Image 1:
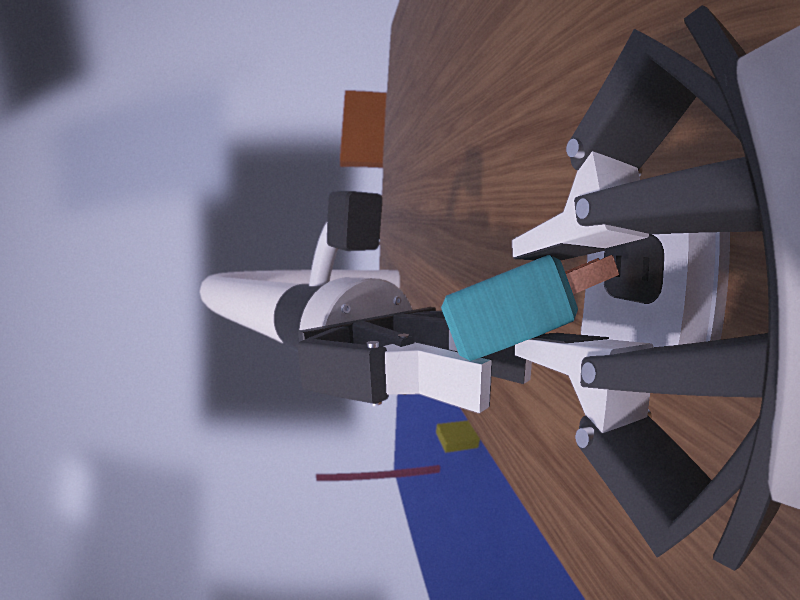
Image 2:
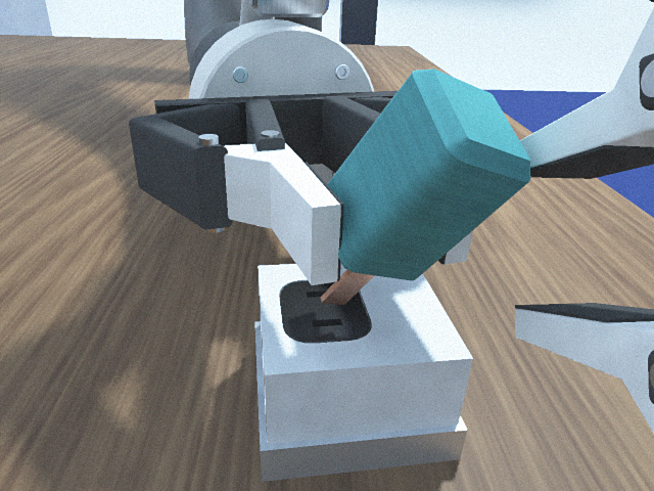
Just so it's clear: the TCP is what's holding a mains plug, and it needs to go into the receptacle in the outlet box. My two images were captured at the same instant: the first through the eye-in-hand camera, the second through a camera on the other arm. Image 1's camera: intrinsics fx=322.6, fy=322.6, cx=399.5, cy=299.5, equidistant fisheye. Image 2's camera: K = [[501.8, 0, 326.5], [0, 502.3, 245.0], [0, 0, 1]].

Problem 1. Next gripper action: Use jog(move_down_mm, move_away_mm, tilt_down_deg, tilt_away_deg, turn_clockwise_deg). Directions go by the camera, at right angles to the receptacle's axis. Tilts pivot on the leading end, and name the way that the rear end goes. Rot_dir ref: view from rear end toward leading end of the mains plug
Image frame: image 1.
jog(-0.1, -2.2, -25, -24, 10)
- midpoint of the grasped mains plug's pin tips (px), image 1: [608, 265]
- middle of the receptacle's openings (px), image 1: [631, 267]
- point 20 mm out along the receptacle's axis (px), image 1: [591, 263]
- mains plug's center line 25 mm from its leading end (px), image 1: [540, 293]
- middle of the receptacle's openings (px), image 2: [323, 307]
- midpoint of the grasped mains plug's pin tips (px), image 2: [326, 279]
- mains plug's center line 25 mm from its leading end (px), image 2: [384, 217]
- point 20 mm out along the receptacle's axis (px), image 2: [326, 239]
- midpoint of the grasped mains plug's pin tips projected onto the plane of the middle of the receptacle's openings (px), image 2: [325, 312]
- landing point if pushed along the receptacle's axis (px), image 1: [626, 267]
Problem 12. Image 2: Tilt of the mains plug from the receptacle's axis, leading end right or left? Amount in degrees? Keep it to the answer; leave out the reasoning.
28.1° left
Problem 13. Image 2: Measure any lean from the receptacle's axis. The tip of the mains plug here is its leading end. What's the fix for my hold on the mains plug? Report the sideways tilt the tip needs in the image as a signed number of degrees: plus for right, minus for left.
28.1°
